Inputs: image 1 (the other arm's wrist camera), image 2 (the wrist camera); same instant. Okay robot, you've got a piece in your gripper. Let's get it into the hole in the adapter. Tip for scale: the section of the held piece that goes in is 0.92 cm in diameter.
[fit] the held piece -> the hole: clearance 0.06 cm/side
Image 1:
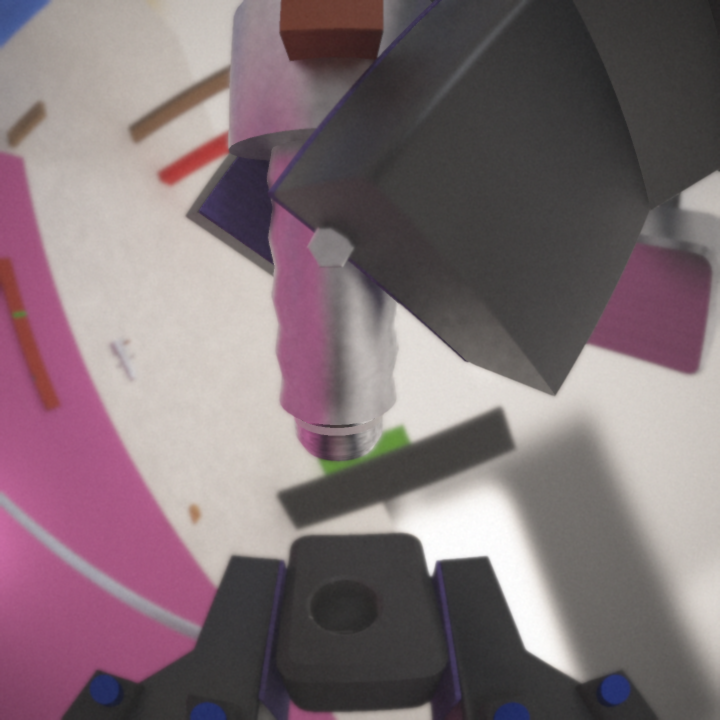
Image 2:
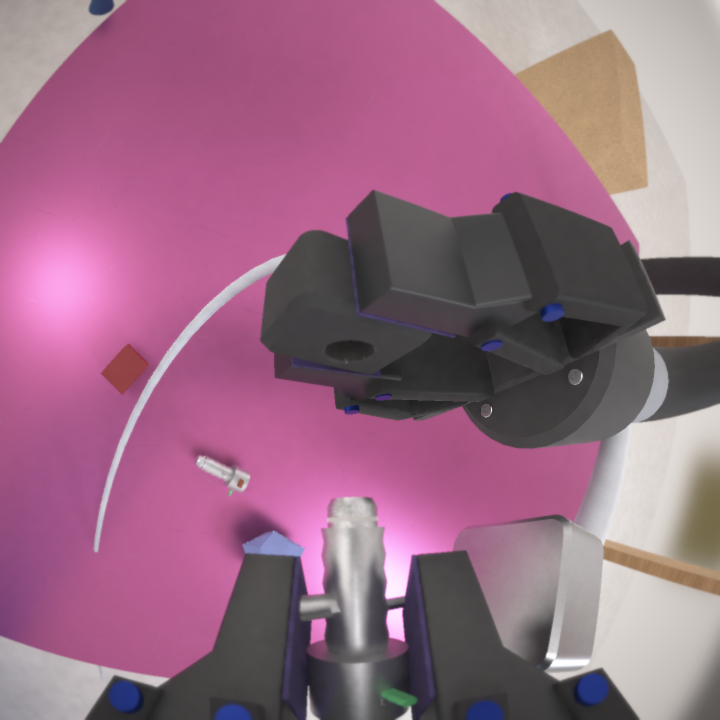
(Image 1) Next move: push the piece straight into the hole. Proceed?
Yes. It's lined up and straight, so guide it straight in.
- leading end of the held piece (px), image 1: [339, 440]
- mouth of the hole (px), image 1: [344, 604]
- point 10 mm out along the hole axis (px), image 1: [342, 563]
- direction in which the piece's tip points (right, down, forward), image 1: [0.00, 0.93, 0.36]
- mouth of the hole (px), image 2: [349, 352]
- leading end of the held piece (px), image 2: [351, 498]
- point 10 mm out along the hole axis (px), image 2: [350, 398]
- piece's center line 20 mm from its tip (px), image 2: [355, 605]
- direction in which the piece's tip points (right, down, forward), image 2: [-0.04, -0.91, 0.41]
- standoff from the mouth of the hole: 29.7 mm
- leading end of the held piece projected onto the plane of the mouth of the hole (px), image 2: [349, 352]
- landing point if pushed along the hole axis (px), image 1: [346, 603]

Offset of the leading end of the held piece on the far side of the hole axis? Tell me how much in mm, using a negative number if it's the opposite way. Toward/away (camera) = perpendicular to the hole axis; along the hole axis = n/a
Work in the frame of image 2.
-0.2

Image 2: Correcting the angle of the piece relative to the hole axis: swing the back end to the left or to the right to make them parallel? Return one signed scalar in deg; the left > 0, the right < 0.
1
